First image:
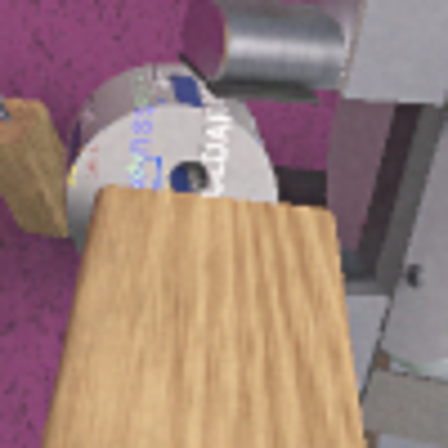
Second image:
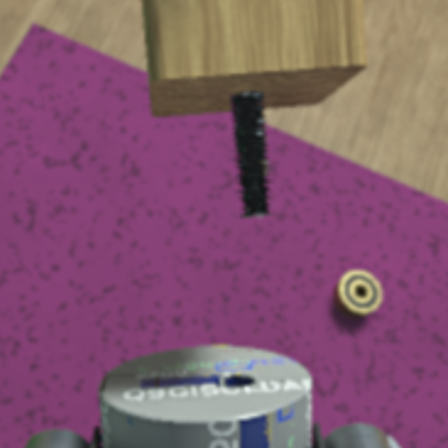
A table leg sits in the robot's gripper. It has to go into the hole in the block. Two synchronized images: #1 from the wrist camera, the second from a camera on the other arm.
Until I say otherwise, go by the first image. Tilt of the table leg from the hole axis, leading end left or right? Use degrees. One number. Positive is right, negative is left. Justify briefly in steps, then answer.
Leading end at (206, 229)
30 mm back along its center line: (200, 340)
If it were straight, that would be at (230, 334)
The difference has a component of 30.3 px left
At about 7.8 px/mm, that's 30.3 / 7.8 = 3.9 mm
Its rear end leans asin(3.9 / 30) = 7° that way, so its leading end points right
Answer: 7
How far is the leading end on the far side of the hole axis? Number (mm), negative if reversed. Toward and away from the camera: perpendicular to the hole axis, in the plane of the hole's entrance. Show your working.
The first image: leading end at (206, 229), hole at (188, 180)
The second image: leading end at (256, 216), hole at (234, 380)
Let g be the gap along the axis, d the offset away from the first image's camera, and s the offset to the right in the first image
s ≈ 1.0 mm
In the first image it looks 7.8 mm out along the axis: 0.42 g + 0.91 d - 0.01 s = 7.8
In the second image it looks 26.9 mm out along the axis: 0.94 g - 0.14 d - 0.32 s = 26.9
Solving: g = 28.3 mm, d = -4.5 mm
Answer: -4.5
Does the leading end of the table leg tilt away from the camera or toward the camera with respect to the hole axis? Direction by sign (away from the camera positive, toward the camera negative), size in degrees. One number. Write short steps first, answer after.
If it were straight, the table leg would be seen about 27° from end-on
It's seen about 28° from end-on
Its rear end leans 28 - 27 = 1° away from the camera, so its leading end points toward the camera
Answer: -1
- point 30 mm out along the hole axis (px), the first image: (206, 261)
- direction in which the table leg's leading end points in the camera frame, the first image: [0.04, -0.47, 0.88]
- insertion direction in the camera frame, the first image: [-0.08, -0.44, 0.89]
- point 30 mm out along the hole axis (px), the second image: (229, 207)
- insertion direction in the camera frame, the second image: [0.03, 0.98, 0.20]
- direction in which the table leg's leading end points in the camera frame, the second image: [0.09, 0.99, 0.09]
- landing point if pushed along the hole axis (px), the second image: (259, 378)
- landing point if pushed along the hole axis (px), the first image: (189, 156)
